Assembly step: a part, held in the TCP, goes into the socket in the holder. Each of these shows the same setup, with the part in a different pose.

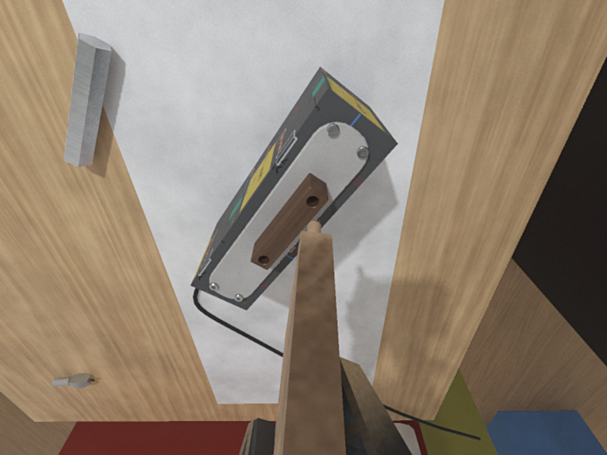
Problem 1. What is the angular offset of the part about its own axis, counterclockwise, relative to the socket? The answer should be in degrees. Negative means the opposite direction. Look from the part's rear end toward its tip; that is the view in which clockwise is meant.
28.1
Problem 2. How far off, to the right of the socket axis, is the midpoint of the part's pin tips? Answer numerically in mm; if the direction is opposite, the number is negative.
9.4
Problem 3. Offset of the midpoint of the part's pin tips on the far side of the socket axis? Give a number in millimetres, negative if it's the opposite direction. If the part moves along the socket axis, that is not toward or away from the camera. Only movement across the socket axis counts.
1.2
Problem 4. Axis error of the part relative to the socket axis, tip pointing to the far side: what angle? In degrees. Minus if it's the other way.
0.1
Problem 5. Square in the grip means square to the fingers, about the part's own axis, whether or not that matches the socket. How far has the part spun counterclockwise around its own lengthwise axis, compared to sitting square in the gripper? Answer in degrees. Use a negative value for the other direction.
28.1

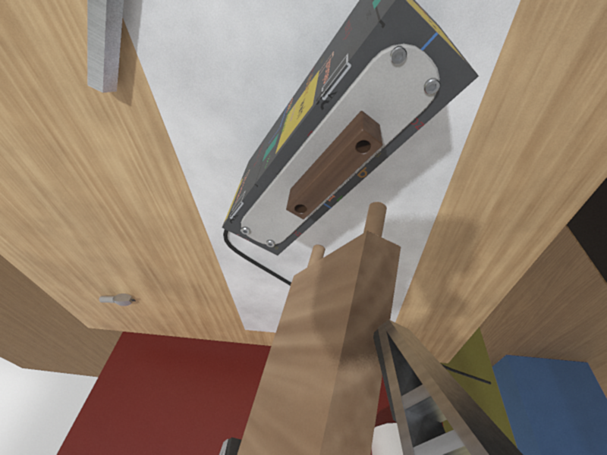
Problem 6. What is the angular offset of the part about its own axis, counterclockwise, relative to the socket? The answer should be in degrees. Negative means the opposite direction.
9.8
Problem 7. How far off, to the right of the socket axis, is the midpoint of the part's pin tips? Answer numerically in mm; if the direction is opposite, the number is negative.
6.7
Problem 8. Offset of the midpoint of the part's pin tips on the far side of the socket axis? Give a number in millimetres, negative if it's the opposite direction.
-0.7
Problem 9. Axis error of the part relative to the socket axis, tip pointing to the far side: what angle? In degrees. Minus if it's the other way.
-14.8
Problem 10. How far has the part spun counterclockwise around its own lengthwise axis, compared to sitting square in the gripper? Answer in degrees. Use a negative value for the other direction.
9.9

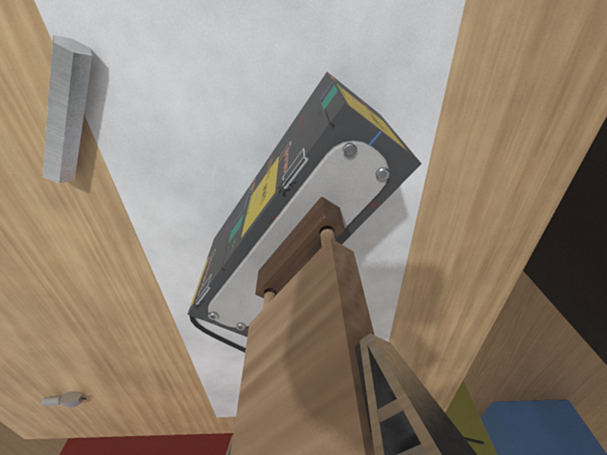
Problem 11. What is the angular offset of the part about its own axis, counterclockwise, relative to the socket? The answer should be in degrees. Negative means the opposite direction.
0.0
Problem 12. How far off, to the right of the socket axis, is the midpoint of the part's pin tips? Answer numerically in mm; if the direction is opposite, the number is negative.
0.0
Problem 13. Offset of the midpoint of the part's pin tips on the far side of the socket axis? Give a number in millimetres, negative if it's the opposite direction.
0.0
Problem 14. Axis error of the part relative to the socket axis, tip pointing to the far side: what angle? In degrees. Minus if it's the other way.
0.0
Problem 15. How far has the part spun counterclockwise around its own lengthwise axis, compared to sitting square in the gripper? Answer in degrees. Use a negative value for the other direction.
0.0

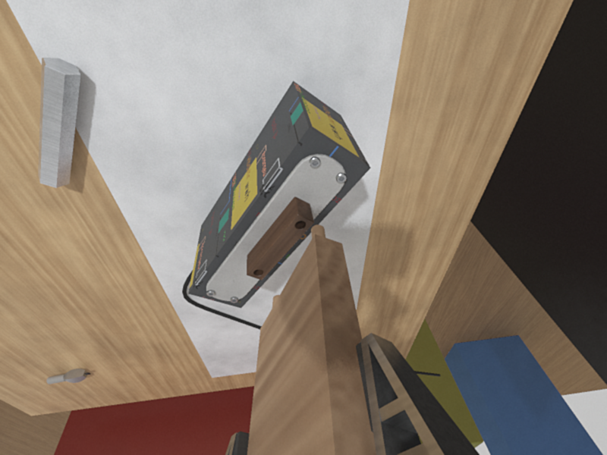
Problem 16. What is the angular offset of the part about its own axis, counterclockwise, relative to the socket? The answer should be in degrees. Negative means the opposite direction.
11.7
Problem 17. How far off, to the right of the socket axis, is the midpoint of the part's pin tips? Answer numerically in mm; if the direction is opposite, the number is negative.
7.6
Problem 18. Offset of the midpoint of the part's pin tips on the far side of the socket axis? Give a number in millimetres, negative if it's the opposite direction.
-21.3
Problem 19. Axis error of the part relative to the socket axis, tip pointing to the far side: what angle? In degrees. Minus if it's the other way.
6.6
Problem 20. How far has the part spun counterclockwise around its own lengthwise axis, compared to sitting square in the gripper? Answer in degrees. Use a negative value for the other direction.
11.7

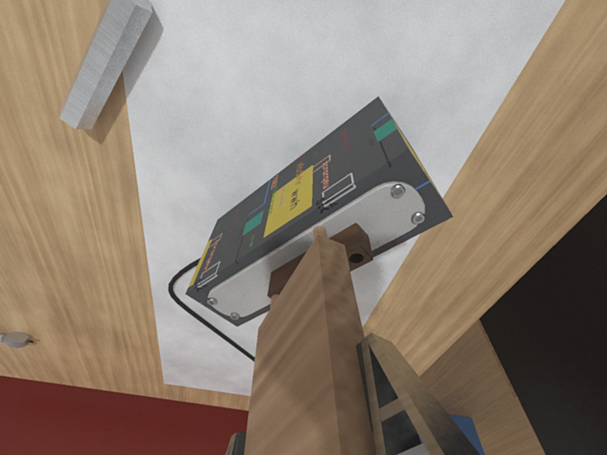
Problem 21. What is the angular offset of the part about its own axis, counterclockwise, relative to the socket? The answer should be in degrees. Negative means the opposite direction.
24.3
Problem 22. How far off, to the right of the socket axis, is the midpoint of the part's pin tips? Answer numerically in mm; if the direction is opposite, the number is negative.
-9.0
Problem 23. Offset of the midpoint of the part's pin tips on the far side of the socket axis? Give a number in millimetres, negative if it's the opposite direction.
-9.7
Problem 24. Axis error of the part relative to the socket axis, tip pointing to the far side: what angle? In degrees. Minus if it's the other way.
2.9
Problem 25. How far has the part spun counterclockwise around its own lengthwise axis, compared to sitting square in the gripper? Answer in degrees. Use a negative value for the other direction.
9.6

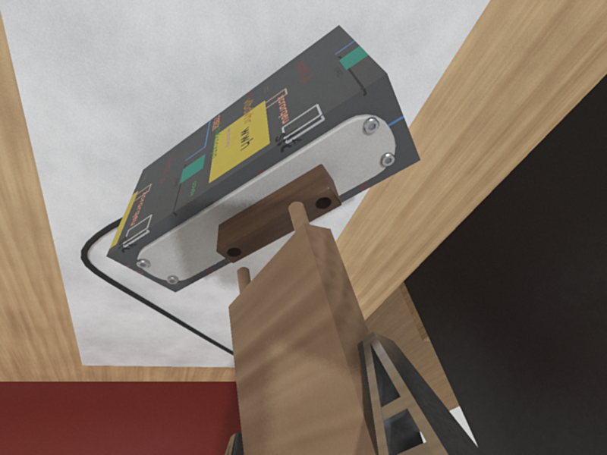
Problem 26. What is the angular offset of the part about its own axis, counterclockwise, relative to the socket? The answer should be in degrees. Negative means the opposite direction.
26.3
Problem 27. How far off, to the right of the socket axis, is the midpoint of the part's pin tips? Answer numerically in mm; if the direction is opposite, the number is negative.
-4.3
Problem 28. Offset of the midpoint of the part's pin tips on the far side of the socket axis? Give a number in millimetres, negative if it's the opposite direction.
1.3
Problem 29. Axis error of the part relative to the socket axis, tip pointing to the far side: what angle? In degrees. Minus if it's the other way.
-9.2
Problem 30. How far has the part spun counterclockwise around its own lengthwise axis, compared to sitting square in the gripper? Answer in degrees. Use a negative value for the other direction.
5.4
